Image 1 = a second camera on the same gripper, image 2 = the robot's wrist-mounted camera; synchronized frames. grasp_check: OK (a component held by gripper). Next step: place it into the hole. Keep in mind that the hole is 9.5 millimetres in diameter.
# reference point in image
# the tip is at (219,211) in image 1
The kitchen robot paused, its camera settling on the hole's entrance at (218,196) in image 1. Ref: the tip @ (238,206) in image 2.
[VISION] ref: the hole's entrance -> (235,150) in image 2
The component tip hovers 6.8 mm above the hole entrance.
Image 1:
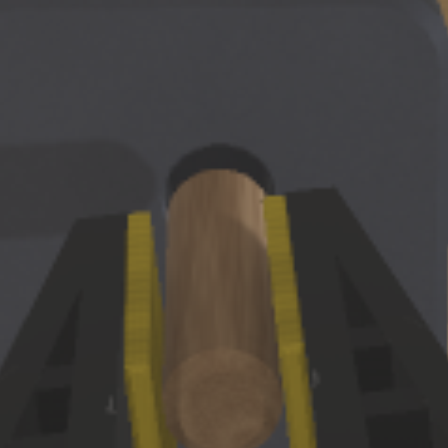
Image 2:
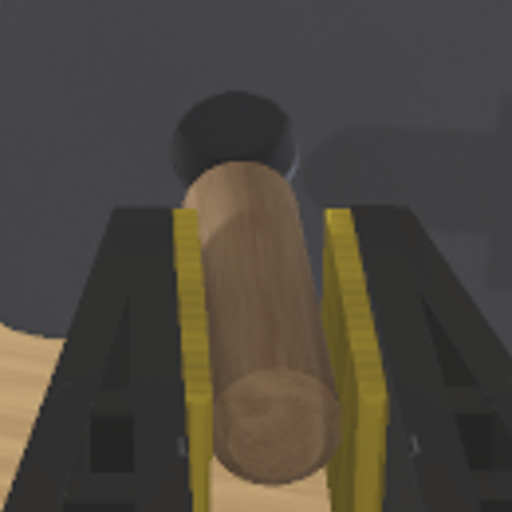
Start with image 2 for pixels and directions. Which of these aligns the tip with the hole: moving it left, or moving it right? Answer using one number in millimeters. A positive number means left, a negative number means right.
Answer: -0.3
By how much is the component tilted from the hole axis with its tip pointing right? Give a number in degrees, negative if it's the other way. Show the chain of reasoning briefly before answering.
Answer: Tip at (238,206)
30 mm back along its center line: (270,400)
If it were straight, that would be at (261,405)
The difference has a component of 10.0 px right
At about 15.17 px/mm, that's 10.0 / 15.17 = 0.7 mm
Its tail end leans asin(0.7 / 30) = 1° that way, so its tip points left
=> -1
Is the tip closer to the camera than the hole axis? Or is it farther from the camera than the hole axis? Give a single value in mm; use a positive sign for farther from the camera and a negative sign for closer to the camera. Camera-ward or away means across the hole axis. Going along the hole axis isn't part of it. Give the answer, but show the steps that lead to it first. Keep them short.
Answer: Image 2: tip at (238,206), hole at (235,150)
Image 1: tip at (219,211), hole at (218,196)
Let g be the gap along the axis, d the offset away from image 2's camera, and s the offset to the right in image 2
s ≈ -0.3 mm
In image 2 it looks 4.3 mm out along the axis: 0.42 g + 0.91 d = 4.3
In image 1 it looks 1.2 mm out along the axis: 0.39 g - 0.9 d + 0.16 s = 1.2
Solving: g = 6.8 mm, d = 1.6 mm
=> 1.6
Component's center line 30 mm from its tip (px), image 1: (221,379)
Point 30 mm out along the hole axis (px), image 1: (228,352)
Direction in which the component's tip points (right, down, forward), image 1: [-0.06, -0.26, 0.96]
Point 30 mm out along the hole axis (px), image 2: (257,333)
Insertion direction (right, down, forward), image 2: [-0.01, -0.47, 0.88]
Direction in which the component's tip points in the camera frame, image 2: [-0.03, -0.46, 0.89]
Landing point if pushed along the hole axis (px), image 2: (234,168)
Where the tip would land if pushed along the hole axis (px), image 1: (217,179)
